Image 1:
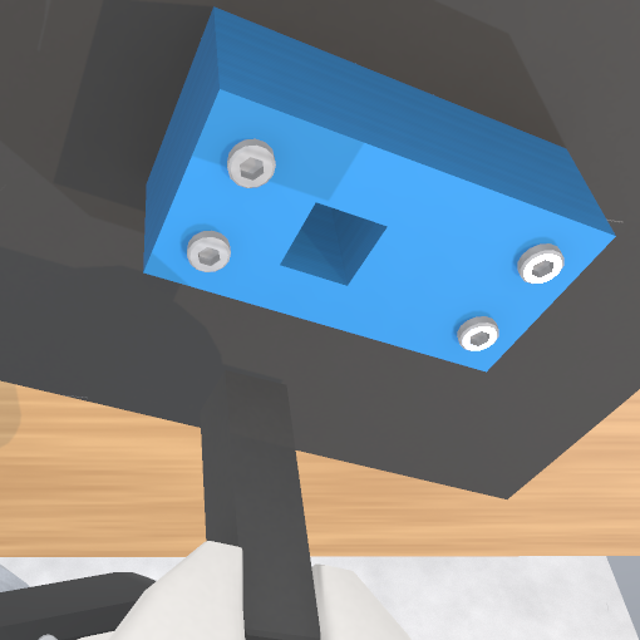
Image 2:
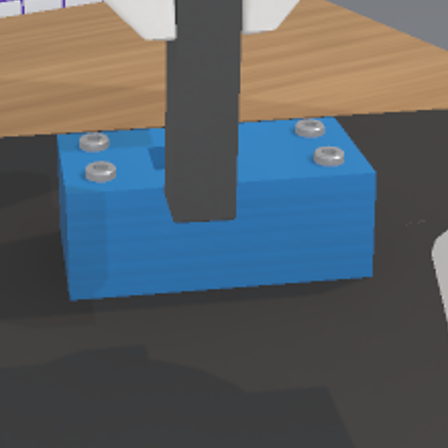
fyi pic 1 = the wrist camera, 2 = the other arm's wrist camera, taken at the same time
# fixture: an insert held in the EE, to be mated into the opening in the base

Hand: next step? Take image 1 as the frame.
Shift the insert 12.3 mm right and 18.8 mm toward the camera. Then push it straight in.
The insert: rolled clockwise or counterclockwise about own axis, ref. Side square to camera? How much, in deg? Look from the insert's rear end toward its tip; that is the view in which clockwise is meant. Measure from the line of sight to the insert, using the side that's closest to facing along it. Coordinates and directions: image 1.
27.2° clockwise
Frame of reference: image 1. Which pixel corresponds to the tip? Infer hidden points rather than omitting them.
(242, 395)
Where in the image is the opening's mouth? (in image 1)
(332, 246)
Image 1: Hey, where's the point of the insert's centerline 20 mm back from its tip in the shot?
(254, 534)
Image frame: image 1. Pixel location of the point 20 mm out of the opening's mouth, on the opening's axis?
(360, 384)
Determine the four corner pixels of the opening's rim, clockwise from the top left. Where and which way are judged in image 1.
(315, 202), (387, 226), (347, 285), (279, 265)
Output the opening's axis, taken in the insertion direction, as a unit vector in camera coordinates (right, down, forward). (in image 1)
[-0.02, -0.78, 0.62]
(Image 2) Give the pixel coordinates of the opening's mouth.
(178, 156)
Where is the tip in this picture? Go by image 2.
(199, 208)
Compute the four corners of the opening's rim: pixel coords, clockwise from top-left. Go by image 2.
(147, 147), (200, 144), (210, 166), (154, 170)
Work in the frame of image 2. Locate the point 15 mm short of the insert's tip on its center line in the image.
(201, 103)
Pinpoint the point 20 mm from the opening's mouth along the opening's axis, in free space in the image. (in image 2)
(176, 31)
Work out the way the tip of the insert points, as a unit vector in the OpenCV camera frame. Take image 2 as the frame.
[0.00, 0.96, 0.28]
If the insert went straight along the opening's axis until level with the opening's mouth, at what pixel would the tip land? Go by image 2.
(199, 225)
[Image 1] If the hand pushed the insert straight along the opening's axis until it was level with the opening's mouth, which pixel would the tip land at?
(241, 381)
